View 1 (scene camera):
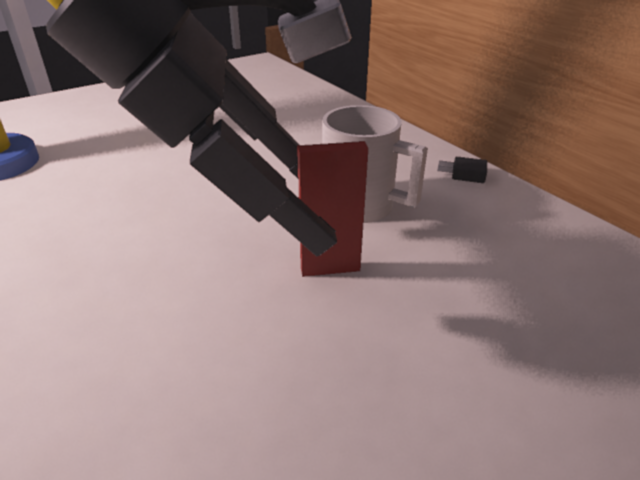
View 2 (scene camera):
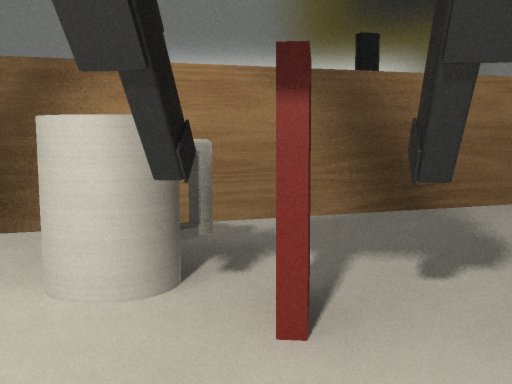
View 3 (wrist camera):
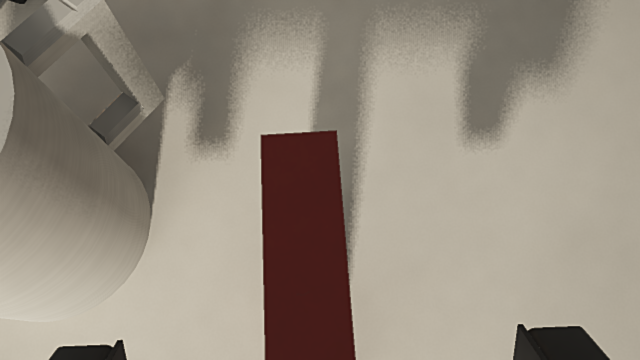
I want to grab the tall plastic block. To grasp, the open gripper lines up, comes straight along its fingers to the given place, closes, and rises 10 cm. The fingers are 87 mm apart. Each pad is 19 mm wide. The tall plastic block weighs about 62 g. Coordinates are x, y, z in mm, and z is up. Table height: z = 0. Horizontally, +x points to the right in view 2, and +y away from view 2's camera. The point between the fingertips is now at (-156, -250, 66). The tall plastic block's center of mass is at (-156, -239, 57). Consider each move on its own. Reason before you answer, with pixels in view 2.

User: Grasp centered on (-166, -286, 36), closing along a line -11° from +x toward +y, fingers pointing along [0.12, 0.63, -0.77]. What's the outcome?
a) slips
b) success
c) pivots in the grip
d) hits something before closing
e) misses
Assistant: Open fingertips: (152, 258) and (406, 269)
Their height above the table: 36 mm
Way in: clear.
Between the pads: nothing. They close 21 mm to the side of it.
Answer: e

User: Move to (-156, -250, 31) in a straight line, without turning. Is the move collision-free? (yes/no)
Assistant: Path of the gripper's tip: (297, 167) to (297, 255)
Height above the table: 66 mm to 31 mm
Nothing is in the way.
Answer: yes

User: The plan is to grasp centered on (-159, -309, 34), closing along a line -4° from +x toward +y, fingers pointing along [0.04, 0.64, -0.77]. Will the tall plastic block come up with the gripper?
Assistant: Open fingertips: (157, 287) and (452, 292)
Their height above the table: 34 mm
Way in: clear.
Between the pads: nothing. They close 49 mm to the side of it.
Answer: No.

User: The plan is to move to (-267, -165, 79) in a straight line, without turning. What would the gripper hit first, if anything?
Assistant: Path of the gripper's tip: (297, 167) to (87, 136)
Height above the table: 66 mm to 79 mm
After 33 mm, a finger hits the mug at (115, 142).
Answer: The mug

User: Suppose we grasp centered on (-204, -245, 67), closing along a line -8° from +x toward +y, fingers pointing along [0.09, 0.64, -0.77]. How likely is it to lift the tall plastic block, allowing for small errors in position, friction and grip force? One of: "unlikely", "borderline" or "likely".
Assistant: Open fingertips: (80, 164) and (285, 165)
Their height above the table: 67 mm
Way in: a finger hits the tall plastic block at (283, 89).
Answer: unlikely
